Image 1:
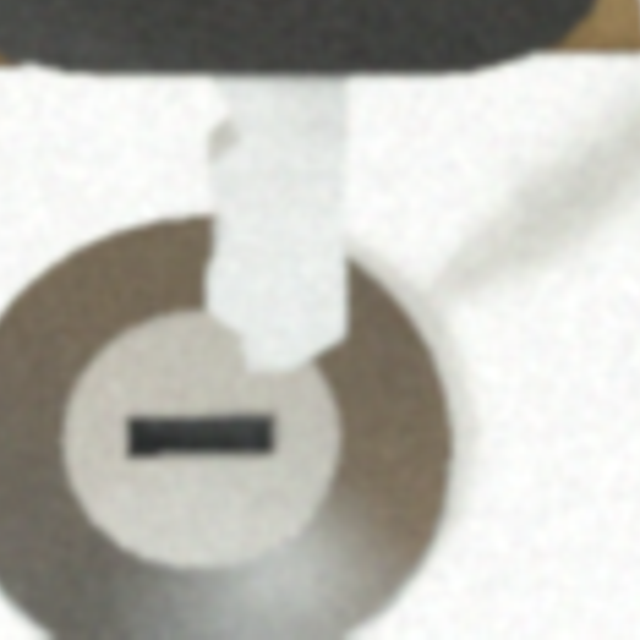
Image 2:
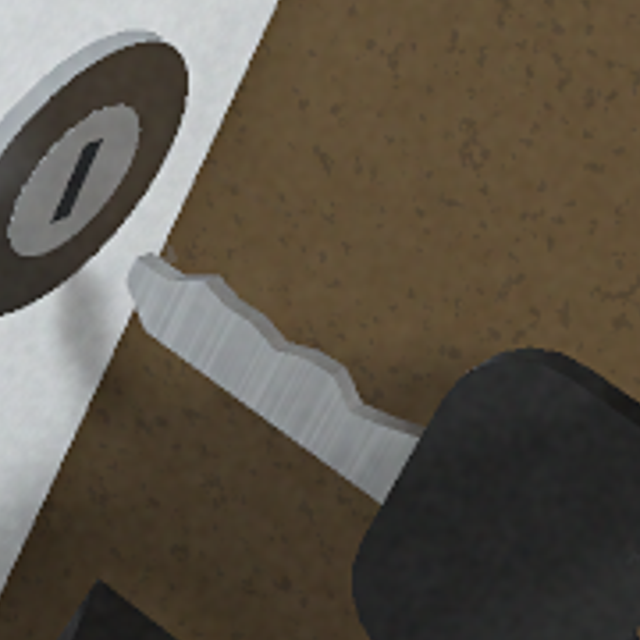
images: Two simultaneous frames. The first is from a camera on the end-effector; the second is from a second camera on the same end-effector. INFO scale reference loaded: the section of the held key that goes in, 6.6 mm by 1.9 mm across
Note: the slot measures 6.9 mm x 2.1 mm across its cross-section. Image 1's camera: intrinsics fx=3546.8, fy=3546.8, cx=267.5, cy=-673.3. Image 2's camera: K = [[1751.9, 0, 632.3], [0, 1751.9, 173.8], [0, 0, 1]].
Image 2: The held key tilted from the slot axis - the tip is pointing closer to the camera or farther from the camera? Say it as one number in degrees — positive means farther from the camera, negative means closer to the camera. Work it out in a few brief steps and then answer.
If it were straight, the held key would be seen about 69° from end-on
It's seen about 69° from end-on
Its rear end leans 69 - 69 = 0°
=> 0

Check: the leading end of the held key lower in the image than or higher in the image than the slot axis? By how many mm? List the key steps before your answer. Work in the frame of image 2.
Tip at (138, 266), slot at (76, 181)
Gap along the axis ≈ 6.6 mm
Pushed straight in, it lands at (66, 214)
Its miss has a component of 32.7 px down in the image
Scale that way ≈ 14.5 px/mm
Offset = 32.7 / 14.5 = 2.3 mm
=> 2.3 mm lower

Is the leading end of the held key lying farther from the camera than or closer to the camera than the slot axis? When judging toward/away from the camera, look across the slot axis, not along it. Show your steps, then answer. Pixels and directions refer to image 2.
Image 2: tip at (138, 266), slot at (76, 181)
Image 1: tip at (268, 350), slot at (201, 436)
Let g be the gap along the axis, d the offset away from image 2's camera, and s the offset downward in image 2
s ≈ 2.3 mm
In image 2 it looks 6.9 mm out along the axis: 0.91 g + 0.41 d = 6.9
In image 1 it looks 3.1 mm across the axis (right is positive): 0.55 d + 0.83 s = 3.1
Solving: g = 6.6 mm, d = 2.2 mm
=> Farther
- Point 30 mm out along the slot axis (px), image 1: (191, 72)
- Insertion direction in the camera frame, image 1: [0.00, 0.71, 0.71]
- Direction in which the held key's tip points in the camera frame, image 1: [0.00, 0.71, 0.71]
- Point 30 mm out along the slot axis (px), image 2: (418, 427)
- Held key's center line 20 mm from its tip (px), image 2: (363, 429)
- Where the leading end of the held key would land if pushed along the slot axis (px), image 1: (268, 422)
